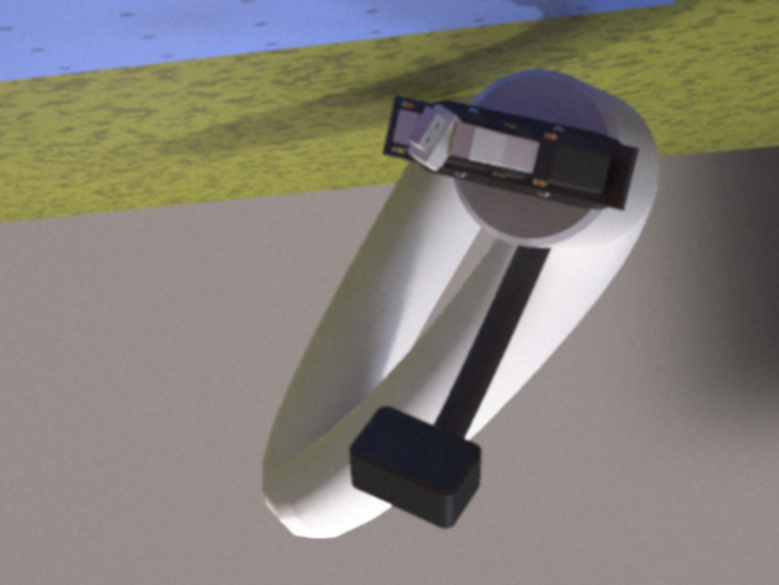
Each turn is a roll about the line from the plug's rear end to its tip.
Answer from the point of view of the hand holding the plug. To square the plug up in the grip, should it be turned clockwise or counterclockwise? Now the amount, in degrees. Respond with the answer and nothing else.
16.9° clockwise
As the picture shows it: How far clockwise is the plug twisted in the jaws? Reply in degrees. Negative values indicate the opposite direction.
16.9
